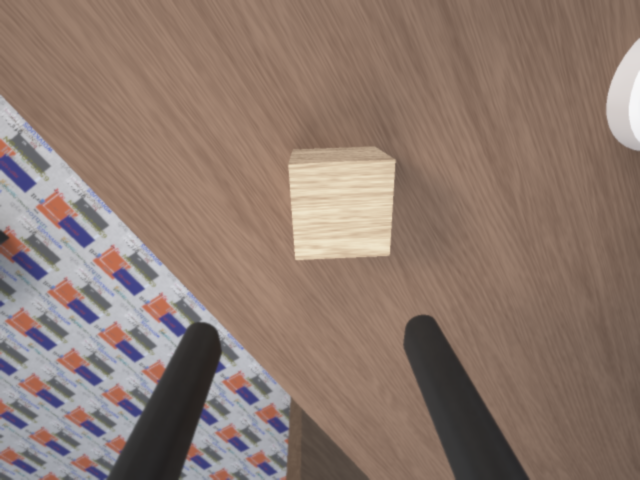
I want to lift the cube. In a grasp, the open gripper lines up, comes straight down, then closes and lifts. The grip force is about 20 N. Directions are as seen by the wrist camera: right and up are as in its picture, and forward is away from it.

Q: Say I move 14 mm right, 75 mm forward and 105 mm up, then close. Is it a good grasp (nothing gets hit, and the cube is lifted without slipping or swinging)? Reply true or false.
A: false
